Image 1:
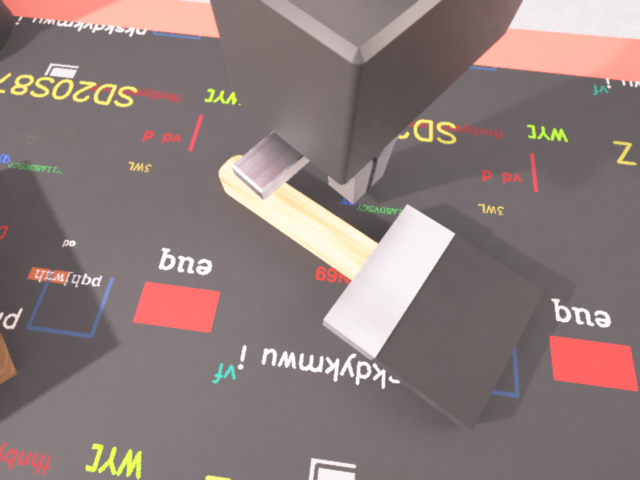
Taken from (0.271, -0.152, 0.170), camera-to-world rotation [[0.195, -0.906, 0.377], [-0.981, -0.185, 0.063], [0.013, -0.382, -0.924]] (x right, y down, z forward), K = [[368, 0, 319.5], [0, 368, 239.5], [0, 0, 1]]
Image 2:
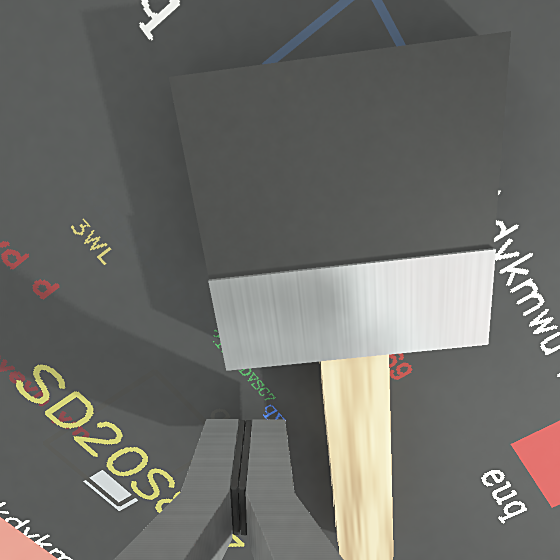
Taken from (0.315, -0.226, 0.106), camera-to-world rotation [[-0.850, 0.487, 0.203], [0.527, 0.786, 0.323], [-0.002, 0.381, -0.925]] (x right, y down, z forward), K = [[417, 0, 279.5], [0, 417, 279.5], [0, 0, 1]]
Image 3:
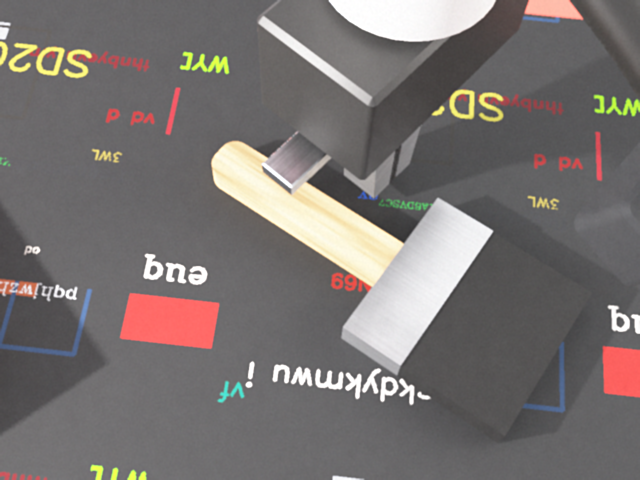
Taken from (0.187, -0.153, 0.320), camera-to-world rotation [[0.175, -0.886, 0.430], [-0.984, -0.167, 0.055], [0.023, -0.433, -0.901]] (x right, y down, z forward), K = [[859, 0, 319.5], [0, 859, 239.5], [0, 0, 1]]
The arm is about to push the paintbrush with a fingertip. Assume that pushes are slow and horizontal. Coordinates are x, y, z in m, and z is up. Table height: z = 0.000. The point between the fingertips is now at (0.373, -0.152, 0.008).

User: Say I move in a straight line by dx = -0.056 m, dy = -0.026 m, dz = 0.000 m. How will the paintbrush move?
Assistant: It slides along with almost no turn.

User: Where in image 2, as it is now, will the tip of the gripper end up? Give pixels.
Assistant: (372, 283)

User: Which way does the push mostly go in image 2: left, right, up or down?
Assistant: up
